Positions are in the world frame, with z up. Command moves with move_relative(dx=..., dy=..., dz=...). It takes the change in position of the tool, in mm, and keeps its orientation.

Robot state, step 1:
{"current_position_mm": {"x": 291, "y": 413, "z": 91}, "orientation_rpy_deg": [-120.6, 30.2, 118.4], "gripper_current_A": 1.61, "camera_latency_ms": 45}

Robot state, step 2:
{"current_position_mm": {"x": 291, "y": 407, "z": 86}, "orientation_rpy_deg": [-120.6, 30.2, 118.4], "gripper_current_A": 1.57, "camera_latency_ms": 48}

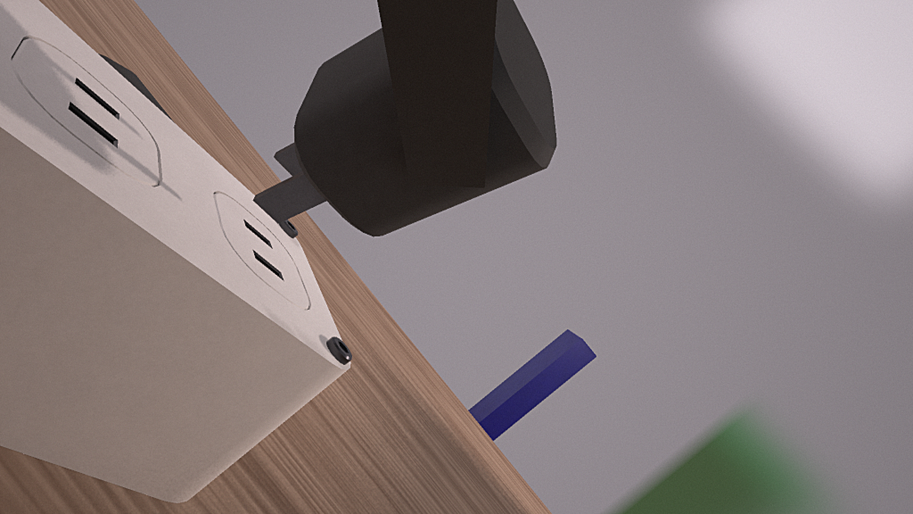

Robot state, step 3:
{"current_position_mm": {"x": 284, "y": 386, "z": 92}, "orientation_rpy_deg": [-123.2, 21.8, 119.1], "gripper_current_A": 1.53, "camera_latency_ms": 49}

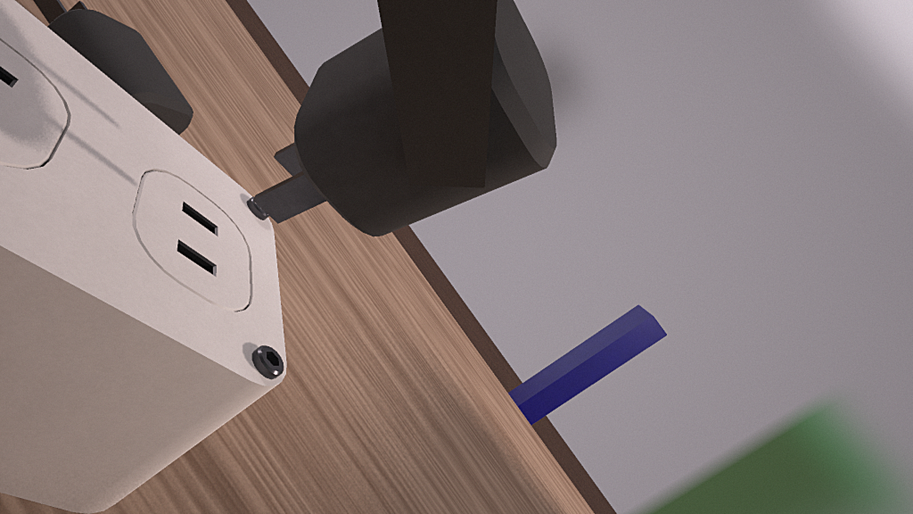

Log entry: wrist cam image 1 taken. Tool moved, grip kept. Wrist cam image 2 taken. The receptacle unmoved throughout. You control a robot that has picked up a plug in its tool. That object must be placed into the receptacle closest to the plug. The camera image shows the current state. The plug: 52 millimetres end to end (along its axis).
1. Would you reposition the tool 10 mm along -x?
move_relative(dx=-10, dy=0, dz=0)
